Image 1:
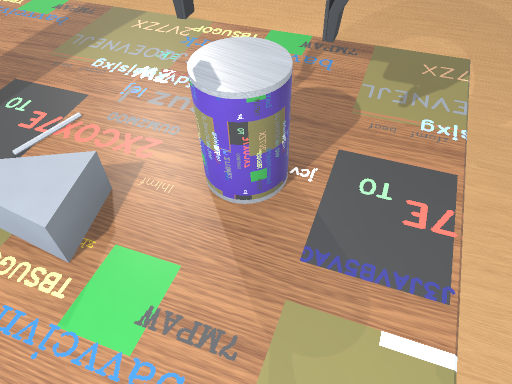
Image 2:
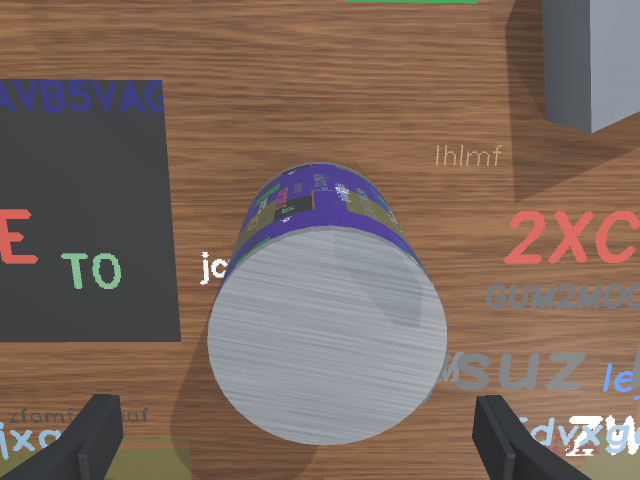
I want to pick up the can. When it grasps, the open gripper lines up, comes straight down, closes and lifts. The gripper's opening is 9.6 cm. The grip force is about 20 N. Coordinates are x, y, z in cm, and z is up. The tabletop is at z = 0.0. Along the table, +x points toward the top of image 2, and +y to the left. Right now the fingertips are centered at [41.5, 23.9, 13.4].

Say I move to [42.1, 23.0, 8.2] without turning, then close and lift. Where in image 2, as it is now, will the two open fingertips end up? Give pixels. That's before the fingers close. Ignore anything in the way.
[191, 311] and [459, 313]

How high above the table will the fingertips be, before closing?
8.2 cm

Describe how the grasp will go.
It's held firmly, and lifts cleanly.

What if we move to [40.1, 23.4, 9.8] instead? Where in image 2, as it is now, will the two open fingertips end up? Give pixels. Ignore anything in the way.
[172, 386] and [454, 387]

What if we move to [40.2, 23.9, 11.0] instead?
[149, 404] and [449, 405]

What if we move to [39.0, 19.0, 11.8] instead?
[303, 449] and [605, 449]

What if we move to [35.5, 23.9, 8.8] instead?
[175, 477] and [427, 477]

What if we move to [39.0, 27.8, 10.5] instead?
[37, 429] and [327, 429]

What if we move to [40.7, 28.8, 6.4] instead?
[51, 326] and [297, 328]

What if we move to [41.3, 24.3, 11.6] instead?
[127, 386] and [443, 387]
